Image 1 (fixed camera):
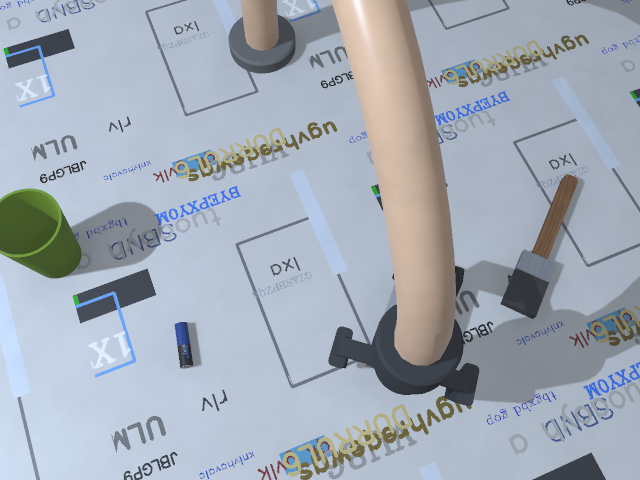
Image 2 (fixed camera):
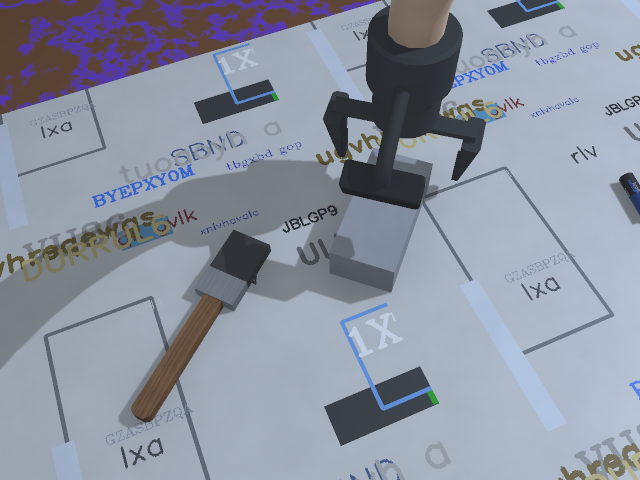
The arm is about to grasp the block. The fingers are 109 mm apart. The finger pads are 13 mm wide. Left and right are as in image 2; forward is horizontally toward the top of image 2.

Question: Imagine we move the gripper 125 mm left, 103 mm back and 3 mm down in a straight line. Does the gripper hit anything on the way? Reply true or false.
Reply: true
